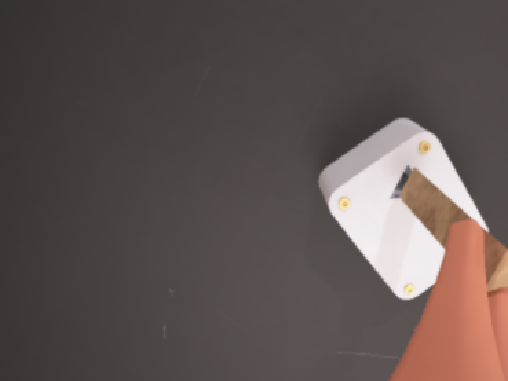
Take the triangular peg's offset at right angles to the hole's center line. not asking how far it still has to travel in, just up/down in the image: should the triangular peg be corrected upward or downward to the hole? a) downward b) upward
a
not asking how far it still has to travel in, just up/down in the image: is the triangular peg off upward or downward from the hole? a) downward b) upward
b
